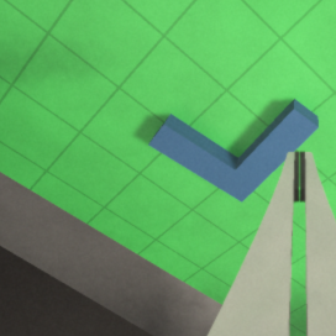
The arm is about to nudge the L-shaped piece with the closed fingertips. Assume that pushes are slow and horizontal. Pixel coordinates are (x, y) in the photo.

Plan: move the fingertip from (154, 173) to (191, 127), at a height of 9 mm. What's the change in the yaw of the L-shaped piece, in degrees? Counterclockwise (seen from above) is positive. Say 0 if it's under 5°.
-26
